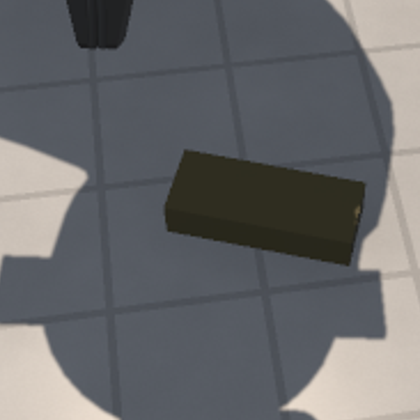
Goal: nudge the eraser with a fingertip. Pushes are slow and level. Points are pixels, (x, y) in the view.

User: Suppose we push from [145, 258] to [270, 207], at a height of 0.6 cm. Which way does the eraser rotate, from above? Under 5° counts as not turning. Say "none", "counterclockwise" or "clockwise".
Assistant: clockwise
